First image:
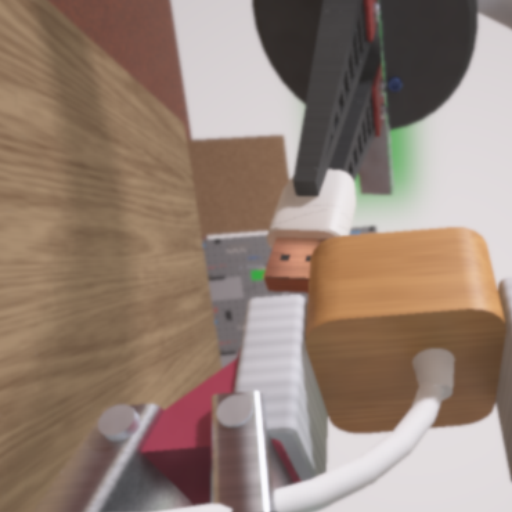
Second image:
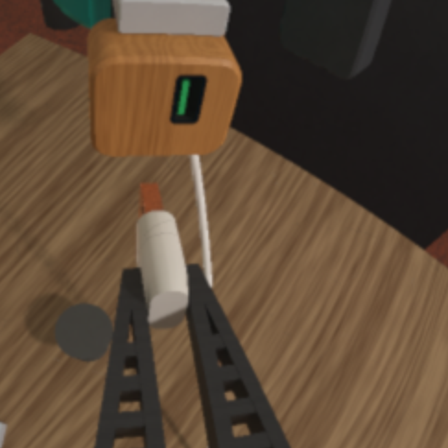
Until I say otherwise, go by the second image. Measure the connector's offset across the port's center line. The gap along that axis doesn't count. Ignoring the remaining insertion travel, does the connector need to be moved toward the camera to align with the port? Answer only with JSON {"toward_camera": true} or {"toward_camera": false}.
{"toward_camera": true}
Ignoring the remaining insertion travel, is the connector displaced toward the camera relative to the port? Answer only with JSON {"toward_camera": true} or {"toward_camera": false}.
{"toward_camera": false}
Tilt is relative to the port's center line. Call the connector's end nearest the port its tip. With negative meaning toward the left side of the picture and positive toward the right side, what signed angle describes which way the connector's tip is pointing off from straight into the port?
-3°
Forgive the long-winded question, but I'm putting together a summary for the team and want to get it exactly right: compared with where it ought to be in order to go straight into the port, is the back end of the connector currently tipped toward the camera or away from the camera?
Toward
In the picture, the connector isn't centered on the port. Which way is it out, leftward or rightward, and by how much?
Leftward, 14.4 mm
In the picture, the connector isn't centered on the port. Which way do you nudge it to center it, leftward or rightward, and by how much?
Rightward, 14.4 mm
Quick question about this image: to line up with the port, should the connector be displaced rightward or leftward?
It should be displaced rightward.
